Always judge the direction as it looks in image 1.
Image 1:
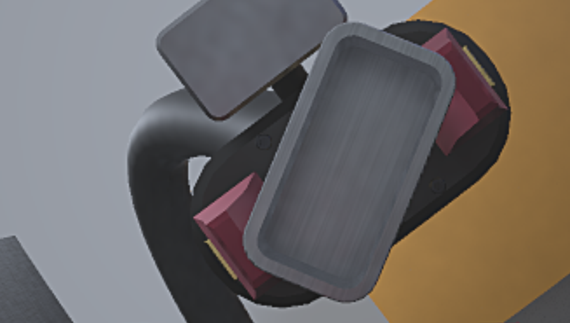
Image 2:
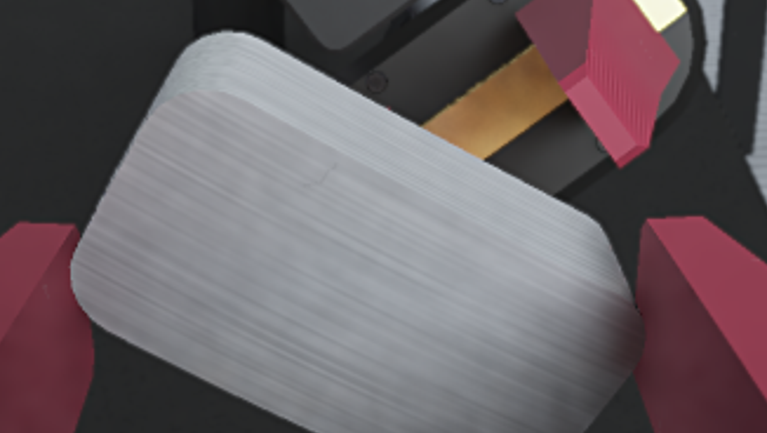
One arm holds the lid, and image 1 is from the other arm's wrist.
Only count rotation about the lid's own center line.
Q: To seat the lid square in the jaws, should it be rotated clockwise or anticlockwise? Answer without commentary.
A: Clockwise

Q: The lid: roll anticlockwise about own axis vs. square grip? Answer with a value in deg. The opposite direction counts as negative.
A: 31

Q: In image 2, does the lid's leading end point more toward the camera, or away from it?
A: Away
